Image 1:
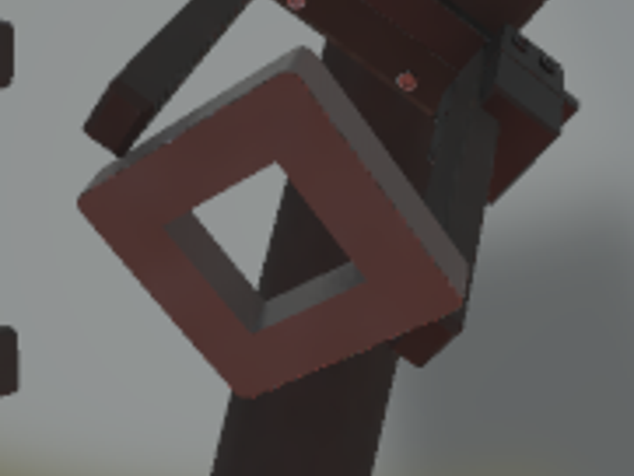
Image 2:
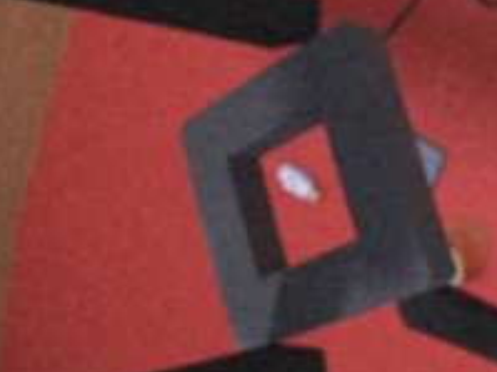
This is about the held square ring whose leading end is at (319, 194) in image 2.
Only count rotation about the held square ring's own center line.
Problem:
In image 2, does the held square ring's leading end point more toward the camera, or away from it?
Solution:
Away
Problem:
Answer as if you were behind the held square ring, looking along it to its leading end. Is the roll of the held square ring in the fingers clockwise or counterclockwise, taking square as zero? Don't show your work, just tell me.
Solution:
Counterclockwise
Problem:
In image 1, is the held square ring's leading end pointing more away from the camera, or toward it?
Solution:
Toward
